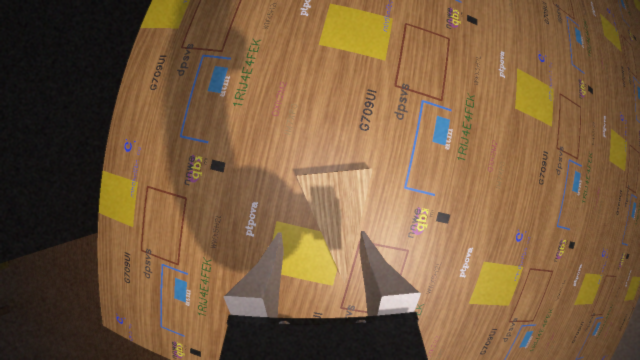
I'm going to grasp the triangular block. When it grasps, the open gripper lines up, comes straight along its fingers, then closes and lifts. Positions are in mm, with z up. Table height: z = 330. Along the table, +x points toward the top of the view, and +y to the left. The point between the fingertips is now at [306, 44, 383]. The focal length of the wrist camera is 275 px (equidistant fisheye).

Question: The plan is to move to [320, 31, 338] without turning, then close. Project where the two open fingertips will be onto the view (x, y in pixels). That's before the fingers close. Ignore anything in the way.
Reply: [304, 210] and [367, 209]

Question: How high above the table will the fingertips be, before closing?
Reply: 8 mm

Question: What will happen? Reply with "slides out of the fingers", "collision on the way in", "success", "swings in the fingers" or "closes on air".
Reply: success

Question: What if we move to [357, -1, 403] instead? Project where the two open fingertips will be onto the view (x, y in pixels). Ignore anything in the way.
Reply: [355, 162] and [438, 162]

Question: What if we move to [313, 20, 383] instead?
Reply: [319, 232] and [395, 229]
